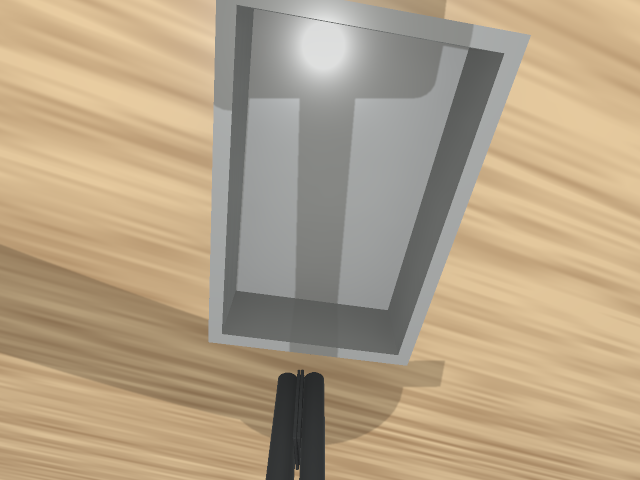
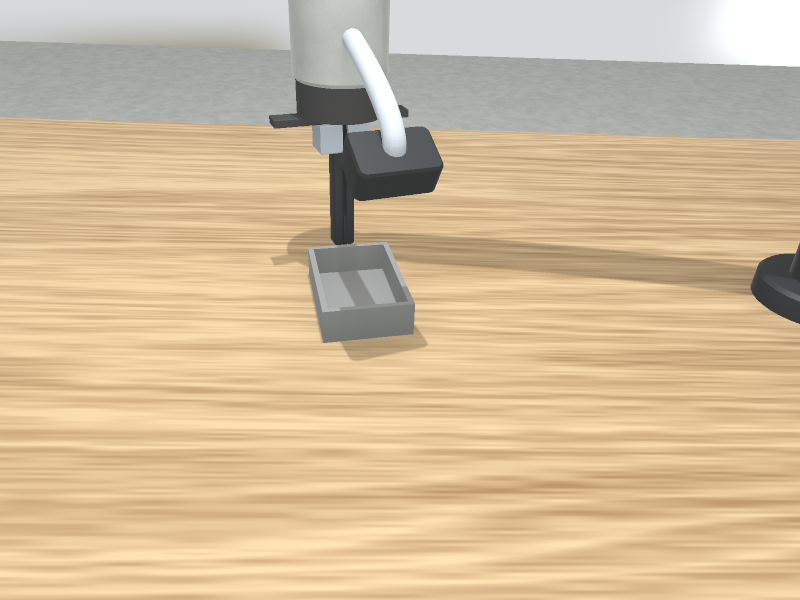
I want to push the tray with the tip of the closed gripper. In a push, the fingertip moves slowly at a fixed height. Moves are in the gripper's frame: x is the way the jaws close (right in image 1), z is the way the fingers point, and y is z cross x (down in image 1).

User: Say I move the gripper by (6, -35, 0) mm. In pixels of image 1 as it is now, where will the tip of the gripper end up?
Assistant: (314, 311)

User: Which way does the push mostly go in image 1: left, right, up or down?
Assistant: up

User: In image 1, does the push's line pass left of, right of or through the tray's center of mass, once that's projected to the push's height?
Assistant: Through it

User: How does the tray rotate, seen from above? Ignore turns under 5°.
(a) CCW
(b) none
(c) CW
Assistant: b
